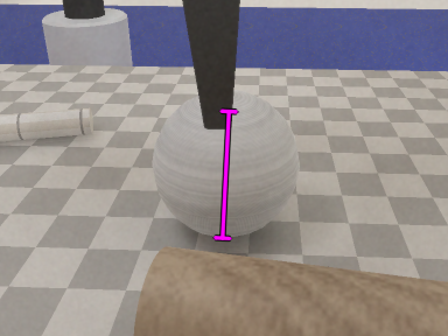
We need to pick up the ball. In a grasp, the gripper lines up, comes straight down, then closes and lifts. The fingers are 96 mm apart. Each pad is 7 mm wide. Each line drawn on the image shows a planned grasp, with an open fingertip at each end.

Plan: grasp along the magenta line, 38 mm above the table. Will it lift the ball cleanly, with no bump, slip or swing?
Yes.
